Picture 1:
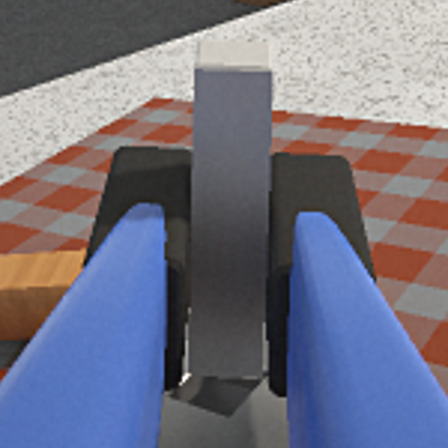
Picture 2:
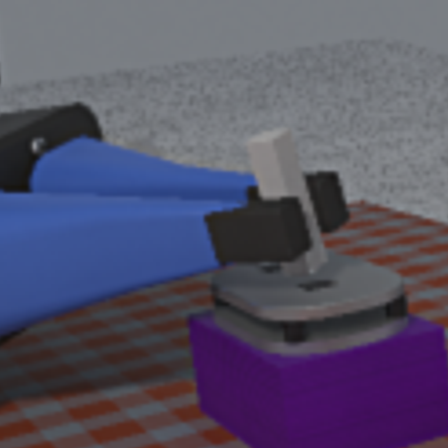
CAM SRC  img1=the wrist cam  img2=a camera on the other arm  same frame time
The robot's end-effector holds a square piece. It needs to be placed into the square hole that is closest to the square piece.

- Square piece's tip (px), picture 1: (225, 355)
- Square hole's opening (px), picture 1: (218, 383)
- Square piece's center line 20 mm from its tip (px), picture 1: (231, 166)
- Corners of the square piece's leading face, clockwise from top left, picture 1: (191, 329), (261, 333), (263, 382), (187, 377)
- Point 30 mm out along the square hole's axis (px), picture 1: (178, 96)
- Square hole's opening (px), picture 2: (317, 284)
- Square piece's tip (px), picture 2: (306, 268)
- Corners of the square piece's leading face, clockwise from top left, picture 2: (284, 275), (301, 262), (327, 261), (310, 274)
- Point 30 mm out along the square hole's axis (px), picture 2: (301, 151)
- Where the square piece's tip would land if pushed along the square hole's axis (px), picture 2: (308, 286)
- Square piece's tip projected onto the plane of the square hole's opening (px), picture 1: (230, 392)
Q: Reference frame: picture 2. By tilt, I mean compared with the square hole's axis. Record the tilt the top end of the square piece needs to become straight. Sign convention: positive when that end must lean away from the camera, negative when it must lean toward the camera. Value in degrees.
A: 5°
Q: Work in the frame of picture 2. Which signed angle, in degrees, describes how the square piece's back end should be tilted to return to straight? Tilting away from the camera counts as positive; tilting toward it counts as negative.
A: +5°
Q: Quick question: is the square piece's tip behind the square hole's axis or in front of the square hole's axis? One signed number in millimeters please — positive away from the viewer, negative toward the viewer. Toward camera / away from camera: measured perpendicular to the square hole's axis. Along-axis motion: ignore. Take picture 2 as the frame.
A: -0.1
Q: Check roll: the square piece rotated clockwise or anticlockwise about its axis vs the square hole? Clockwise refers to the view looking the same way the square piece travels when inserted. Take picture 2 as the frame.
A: Anticlockwise
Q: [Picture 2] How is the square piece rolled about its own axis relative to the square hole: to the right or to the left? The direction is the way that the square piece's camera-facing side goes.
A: Right
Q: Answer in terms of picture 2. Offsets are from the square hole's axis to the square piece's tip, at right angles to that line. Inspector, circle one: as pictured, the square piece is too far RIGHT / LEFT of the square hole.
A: Left
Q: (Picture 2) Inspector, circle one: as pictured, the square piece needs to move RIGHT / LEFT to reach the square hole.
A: Right
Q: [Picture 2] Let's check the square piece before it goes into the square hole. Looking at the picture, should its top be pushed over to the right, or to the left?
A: Right
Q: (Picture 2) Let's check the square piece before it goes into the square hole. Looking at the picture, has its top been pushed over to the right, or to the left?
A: Left
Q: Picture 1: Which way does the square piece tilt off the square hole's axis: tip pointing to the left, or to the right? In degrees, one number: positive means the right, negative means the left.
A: -8
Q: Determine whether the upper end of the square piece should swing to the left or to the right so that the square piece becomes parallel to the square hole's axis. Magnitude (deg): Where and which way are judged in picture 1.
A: Left, 8°
